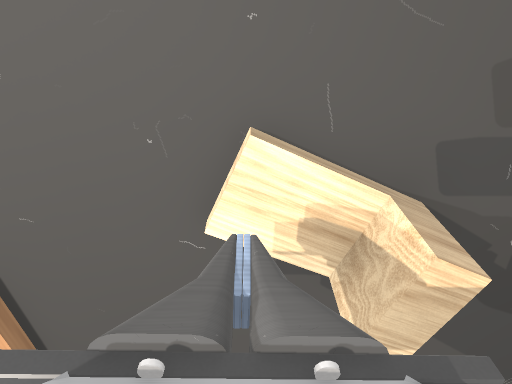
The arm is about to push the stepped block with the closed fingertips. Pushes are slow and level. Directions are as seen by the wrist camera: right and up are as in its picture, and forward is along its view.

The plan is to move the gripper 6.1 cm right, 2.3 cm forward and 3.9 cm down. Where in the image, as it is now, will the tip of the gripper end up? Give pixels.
(395, 335)

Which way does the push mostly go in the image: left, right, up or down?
right

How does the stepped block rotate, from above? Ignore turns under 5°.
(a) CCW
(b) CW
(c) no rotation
a
